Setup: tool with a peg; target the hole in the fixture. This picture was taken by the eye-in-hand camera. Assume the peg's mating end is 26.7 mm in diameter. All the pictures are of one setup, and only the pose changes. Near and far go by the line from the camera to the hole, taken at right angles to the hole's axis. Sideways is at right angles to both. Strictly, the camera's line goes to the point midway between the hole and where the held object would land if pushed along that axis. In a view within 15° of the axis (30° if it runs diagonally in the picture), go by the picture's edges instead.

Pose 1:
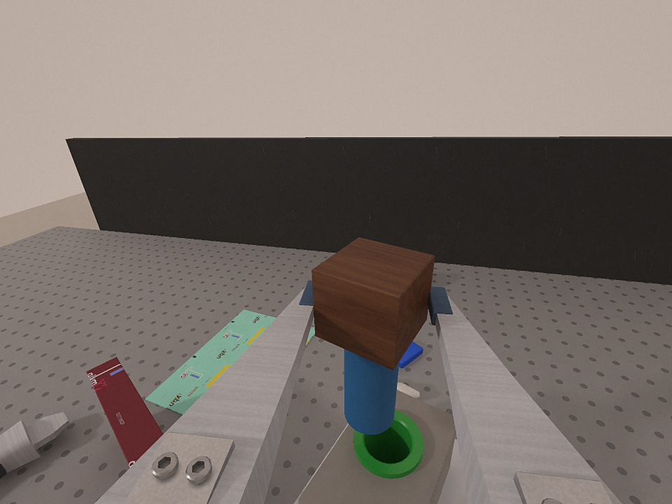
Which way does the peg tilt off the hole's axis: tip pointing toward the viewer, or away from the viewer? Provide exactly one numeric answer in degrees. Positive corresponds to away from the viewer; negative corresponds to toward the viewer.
0
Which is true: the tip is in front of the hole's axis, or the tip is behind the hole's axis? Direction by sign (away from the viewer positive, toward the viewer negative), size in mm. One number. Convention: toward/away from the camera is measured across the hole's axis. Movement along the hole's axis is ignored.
-2
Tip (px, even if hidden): [369, 414]
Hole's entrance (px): [387, 438]
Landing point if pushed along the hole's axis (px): [368, 440]
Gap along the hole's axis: 22 mm

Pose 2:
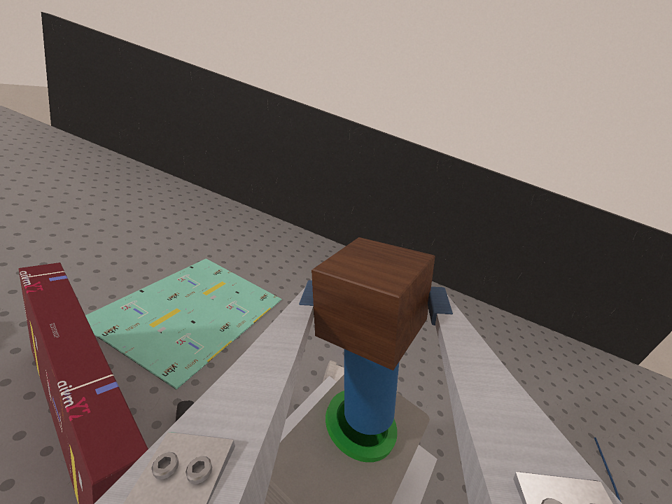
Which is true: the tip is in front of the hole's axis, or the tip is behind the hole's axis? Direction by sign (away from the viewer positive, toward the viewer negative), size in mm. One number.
3
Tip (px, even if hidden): [369, 414]
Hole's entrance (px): [362, 420]
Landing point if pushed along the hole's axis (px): [366, 418]
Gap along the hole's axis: 4 mm
